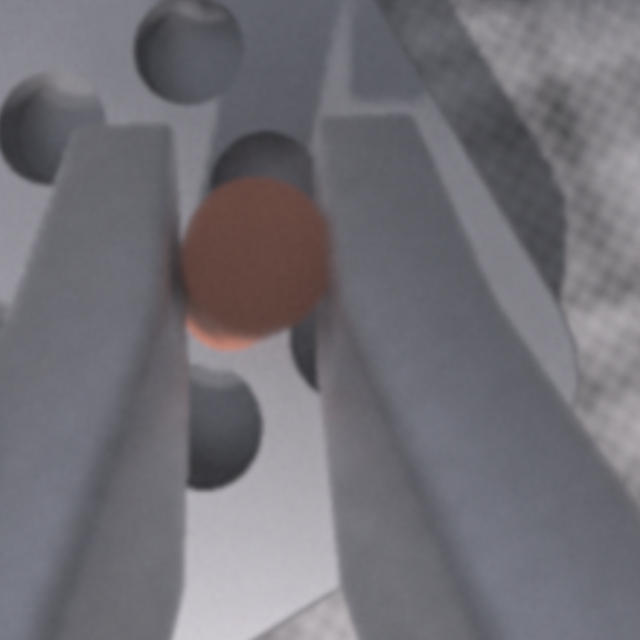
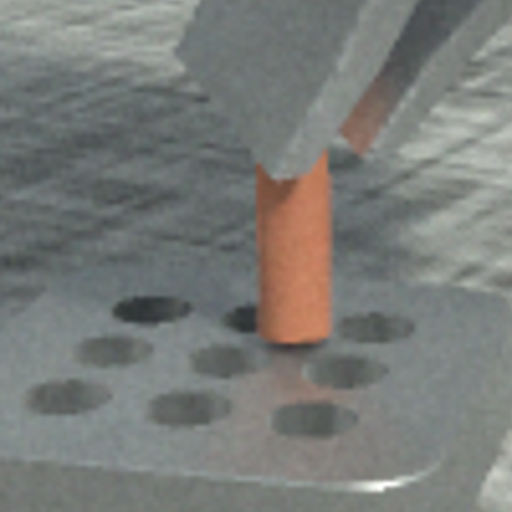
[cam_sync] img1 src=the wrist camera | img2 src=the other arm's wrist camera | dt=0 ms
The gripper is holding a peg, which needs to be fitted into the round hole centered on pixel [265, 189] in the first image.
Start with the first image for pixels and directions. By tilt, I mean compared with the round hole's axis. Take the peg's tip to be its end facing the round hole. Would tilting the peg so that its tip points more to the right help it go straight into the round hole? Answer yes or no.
yes
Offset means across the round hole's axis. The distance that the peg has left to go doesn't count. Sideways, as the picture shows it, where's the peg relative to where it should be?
Too far left
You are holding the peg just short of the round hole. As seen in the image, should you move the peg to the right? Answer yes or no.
Yes
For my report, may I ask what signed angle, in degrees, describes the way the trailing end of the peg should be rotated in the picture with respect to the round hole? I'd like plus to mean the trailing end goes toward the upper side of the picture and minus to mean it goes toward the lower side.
-8°
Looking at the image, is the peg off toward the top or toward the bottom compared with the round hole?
It's off toward the bottom of the image.
